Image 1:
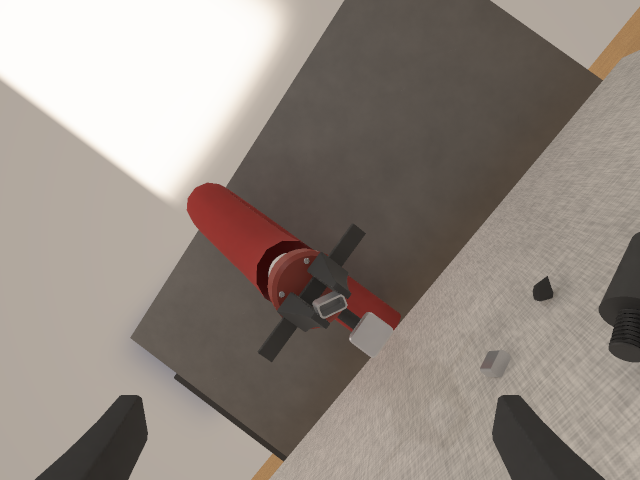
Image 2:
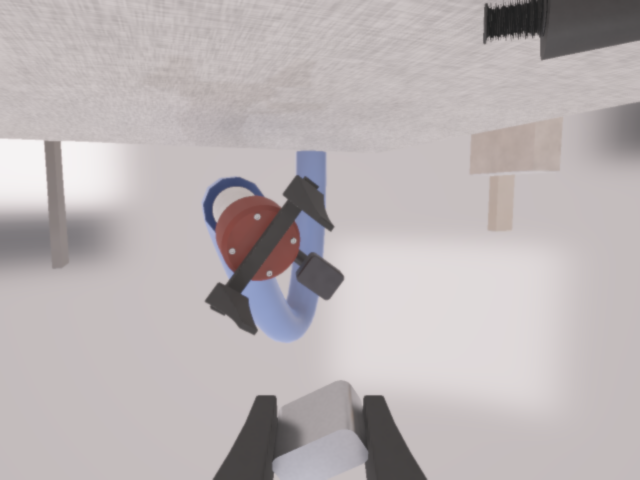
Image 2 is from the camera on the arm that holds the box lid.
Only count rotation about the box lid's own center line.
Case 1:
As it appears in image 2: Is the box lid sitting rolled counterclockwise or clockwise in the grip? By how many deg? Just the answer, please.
counterclockwise, 30°

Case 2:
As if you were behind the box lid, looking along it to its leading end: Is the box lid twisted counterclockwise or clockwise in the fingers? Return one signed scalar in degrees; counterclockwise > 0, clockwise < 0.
30
